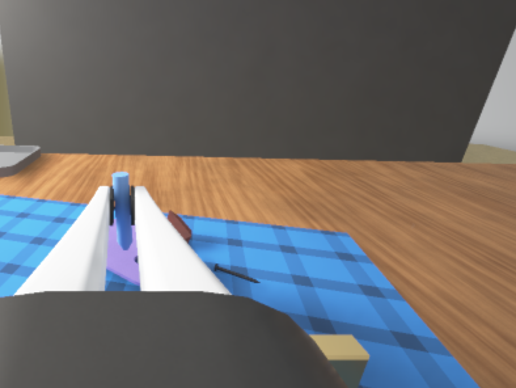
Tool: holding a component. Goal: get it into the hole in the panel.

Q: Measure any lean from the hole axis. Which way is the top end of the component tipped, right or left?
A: It's tipped left.
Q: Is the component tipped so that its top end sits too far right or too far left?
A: left
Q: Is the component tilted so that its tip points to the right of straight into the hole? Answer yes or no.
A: yes
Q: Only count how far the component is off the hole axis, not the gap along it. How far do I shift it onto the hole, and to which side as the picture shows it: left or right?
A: 10 mm to the right
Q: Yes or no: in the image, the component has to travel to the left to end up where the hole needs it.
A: No
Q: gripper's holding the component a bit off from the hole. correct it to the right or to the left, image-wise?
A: to the right
